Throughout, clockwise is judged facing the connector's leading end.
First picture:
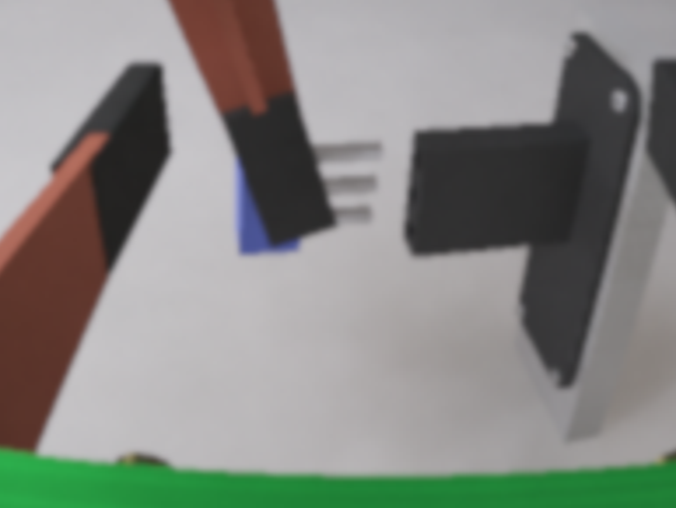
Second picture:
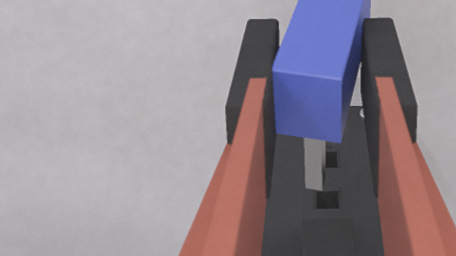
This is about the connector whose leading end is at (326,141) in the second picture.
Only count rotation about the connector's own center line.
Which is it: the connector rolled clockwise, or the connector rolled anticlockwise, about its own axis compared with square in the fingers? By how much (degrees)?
anticlockwise, 12.1 deg
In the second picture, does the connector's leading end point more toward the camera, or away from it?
away
